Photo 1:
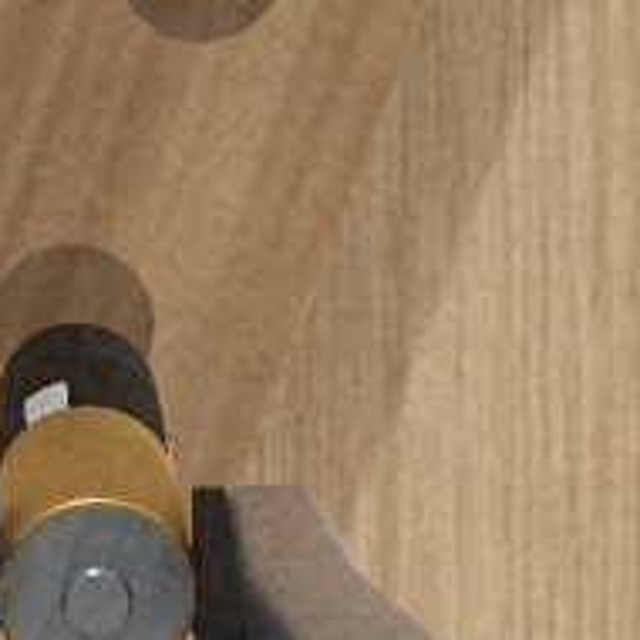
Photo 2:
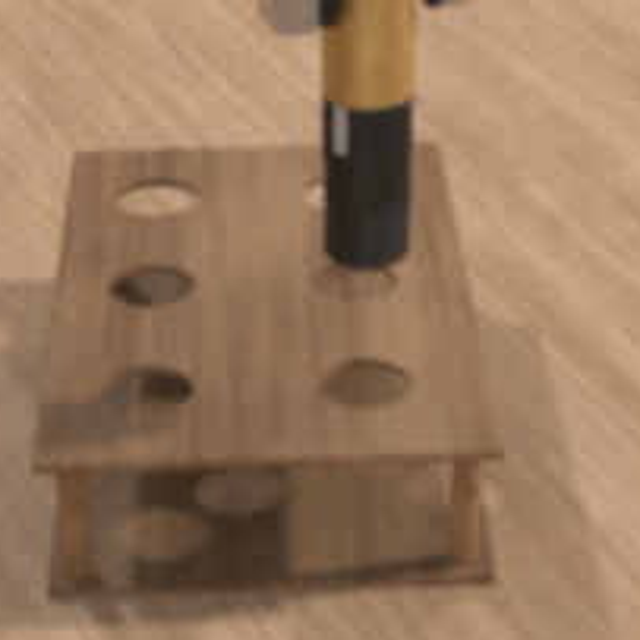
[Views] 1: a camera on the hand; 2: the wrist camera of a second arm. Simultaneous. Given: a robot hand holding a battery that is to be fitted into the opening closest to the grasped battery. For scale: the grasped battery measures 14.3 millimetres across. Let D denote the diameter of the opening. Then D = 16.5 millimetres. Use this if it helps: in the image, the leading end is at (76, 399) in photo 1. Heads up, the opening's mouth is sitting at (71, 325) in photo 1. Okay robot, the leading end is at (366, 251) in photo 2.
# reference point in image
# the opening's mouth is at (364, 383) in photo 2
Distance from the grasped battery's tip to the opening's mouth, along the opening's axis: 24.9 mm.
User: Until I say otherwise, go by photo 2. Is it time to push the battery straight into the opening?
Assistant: Yes. It's lined up and straight, so push it straight in.
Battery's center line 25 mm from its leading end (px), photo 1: (85, 486)
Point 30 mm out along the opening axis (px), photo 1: (78, 412)
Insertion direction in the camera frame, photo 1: [-0.03, -0.31, 0.95]
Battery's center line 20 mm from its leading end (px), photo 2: (367, 133)
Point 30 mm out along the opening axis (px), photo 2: (365, 221)
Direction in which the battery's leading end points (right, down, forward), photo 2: [0.00, 0.75, 0.66]
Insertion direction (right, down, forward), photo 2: [0.01, 0.75, 0.66]
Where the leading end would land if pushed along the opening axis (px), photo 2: (365, 384)
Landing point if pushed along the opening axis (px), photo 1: (71, 328)
